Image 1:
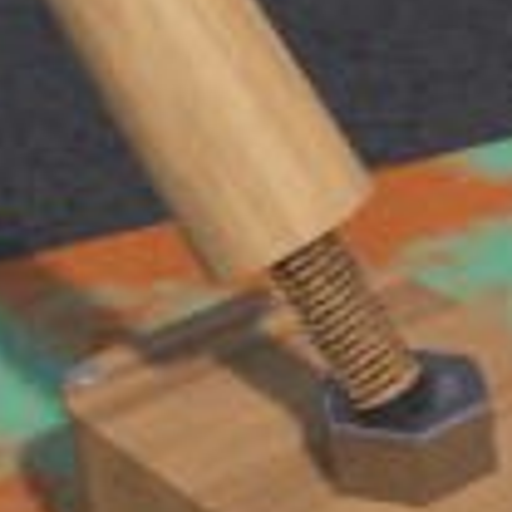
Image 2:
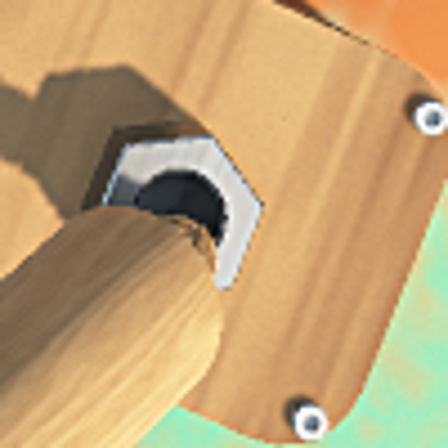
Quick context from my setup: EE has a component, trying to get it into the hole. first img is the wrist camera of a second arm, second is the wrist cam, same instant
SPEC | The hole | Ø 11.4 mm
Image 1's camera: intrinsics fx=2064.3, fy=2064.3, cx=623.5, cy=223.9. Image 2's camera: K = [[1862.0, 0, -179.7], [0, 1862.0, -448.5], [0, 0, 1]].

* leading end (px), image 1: [386, 388]
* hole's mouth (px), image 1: [405, 389]
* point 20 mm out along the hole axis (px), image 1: [393, 246]
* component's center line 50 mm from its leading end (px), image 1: [169, 34]
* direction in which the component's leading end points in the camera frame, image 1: [0.48, 0.84, 0.24]
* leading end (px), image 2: [182, 253]
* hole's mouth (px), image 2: [179, 217]
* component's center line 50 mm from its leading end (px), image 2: [45, 379]
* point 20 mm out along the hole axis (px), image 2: [214, 259]
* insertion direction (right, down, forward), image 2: [-0.02, 0.10, 0.99]
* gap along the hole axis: 2 mm
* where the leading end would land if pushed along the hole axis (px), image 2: [178, 248]
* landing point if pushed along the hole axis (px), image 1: [388, 404]

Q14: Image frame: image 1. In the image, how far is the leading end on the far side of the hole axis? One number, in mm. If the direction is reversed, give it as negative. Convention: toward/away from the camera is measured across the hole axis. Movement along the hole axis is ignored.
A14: -3

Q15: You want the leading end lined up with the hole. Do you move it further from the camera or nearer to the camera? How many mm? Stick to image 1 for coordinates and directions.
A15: further, 3 mm

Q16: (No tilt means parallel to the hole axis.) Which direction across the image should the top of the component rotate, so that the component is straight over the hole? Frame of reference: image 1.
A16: Right

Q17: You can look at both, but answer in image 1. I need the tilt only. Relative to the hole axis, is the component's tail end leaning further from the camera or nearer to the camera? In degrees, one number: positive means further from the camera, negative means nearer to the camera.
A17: 14

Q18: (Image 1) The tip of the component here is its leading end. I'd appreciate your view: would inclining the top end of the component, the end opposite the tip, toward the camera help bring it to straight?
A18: Yes

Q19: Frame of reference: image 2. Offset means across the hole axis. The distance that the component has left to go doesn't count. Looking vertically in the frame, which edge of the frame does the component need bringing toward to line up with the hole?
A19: The top edge

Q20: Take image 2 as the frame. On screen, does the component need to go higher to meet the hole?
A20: Yes
